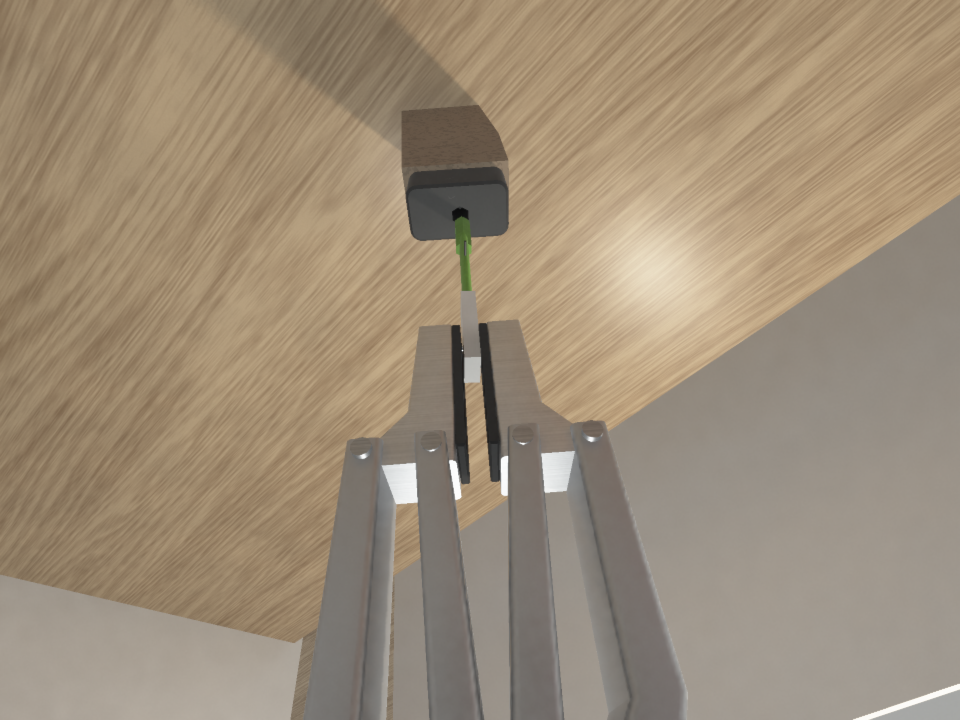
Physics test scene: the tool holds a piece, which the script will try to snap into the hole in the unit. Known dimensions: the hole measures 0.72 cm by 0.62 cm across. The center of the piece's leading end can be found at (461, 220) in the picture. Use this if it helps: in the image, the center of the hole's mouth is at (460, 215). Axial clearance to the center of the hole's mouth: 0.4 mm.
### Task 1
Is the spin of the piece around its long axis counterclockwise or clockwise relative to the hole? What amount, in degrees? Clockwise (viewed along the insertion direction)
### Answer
clockwise, 4 deg
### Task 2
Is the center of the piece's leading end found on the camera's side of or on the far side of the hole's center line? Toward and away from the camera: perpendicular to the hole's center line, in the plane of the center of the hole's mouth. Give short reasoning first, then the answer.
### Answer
Tip at (461, 220), hole at (460, 215)
Gap along the axis ≈ 0.4 mm
Pushed straight in, it lands at (461, 219)
Its miss has a component of 4.2 px away from the camera
Scale that way ≈ 2.55 px/mm
Offset = 4.2 / 2.55 = 1.6 mm
Answer: far side
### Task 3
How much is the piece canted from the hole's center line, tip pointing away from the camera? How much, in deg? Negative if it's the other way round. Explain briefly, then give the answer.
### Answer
Tip at (461, 220)
50 mm back along its center line: (467, 305)
If it were straight, that would be at (465, 283)
The difference has a component of 23.1 px away from the camera
At about 2.87 px/mm, that's 23.1 / 2.87 = 8.0 mm
Its tail end leans asin(8.0 / 50) = 9° that way, so its tip points towards the camera
Answer: -9
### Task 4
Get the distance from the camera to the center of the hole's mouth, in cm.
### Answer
18.7 cm
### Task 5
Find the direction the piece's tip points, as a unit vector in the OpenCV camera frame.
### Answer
[-0.06, -0.73, 0.68]
